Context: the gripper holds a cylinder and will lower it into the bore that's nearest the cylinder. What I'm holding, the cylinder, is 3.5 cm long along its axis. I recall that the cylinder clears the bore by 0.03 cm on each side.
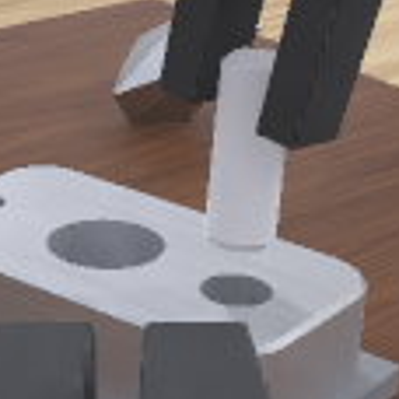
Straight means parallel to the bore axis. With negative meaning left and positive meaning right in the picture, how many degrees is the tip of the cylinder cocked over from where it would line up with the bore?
-2°

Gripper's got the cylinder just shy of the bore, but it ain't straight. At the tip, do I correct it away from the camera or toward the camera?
Away

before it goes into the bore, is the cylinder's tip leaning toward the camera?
yes
